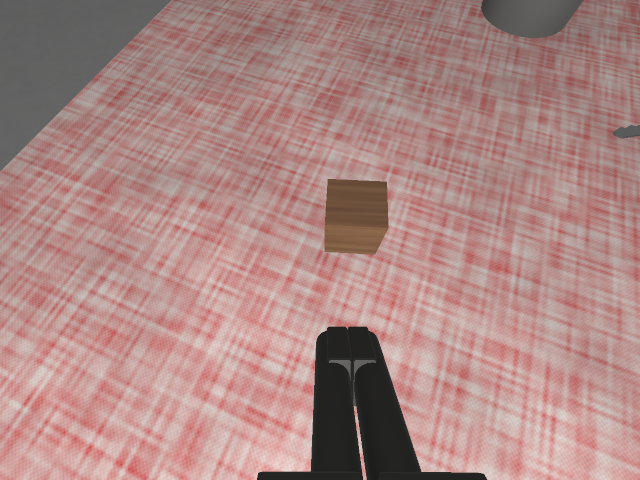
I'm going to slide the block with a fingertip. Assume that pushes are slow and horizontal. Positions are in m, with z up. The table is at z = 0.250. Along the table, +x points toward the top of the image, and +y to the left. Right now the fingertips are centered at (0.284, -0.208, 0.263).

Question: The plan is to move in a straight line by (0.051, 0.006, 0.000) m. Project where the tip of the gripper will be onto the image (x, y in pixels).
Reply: (330, 237)

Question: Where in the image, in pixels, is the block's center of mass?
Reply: (353, 219)

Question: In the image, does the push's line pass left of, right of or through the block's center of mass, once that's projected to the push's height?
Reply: Left of it

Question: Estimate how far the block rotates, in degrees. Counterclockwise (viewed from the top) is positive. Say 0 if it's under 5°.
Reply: -17

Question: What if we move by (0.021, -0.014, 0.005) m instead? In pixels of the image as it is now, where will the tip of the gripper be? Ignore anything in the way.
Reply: (379, 296)

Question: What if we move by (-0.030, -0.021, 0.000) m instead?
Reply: (403, 429)

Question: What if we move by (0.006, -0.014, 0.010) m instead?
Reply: (382, 329)
